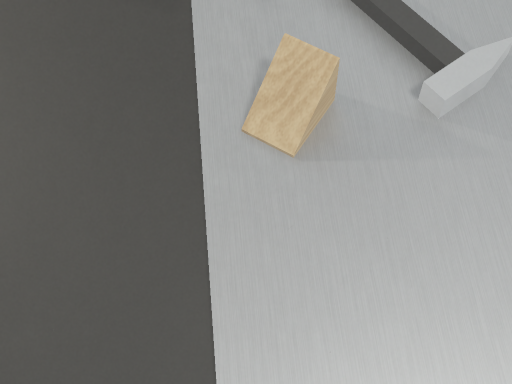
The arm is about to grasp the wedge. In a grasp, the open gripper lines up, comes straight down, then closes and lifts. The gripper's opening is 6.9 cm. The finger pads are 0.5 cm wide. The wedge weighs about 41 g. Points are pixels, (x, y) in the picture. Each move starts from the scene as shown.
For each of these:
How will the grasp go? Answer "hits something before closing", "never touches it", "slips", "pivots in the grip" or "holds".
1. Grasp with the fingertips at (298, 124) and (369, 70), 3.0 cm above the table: never touches it
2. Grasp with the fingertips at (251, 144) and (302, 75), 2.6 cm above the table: hits something before closing
